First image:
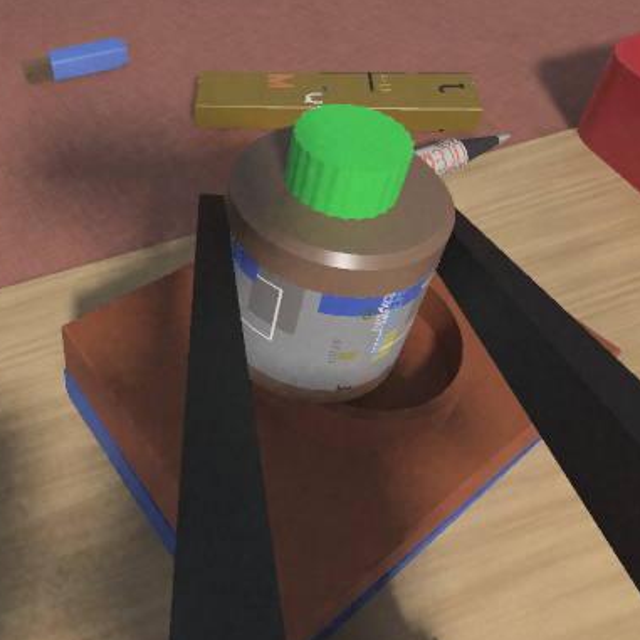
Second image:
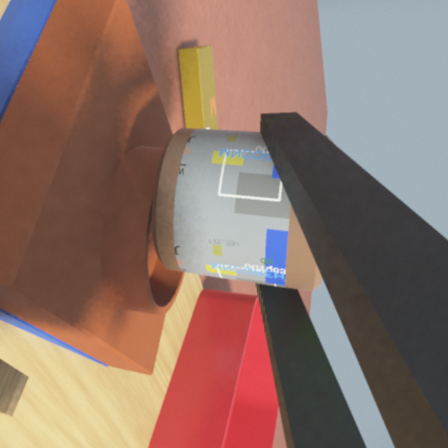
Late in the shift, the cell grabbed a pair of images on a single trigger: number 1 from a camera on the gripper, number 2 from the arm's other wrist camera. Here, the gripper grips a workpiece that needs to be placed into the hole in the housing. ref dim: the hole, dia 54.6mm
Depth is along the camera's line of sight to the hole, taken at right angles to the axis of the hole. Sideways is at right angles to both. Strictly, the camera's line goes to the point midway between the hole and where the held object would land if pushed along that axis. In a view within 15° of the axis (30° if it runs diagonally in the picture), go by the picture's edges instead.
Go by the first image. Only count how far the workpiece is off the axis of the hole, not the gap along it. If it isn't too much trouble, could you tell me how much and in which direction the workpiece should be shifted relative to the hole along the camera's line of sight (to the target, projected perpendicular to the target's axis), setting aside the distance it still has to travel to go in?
10.0 mm away from the camera

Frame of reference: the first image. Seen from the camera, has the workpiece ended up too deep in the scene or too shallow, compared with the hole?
Too shallow
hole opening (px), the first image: [358, 320]
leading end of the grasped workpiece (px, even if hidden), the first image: [302, 326]
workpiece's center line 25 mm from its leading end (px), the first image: [320, 261]
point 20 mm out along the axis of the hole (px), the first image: [375, 270]
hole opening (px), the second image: [173, 231]
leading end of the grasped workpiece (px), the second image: [173, 198]
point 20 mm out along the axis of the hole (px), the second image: [227, 238]
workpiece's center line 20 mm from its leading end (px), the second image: [231, 204]
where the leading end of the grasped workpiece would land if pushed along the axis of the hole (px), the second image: [167, 197]
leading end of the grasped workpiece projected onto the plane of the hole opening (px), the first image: [301, 331]

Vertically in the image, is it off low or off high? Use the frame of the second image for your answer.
High

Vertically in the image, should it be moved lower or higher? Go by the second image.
Lower
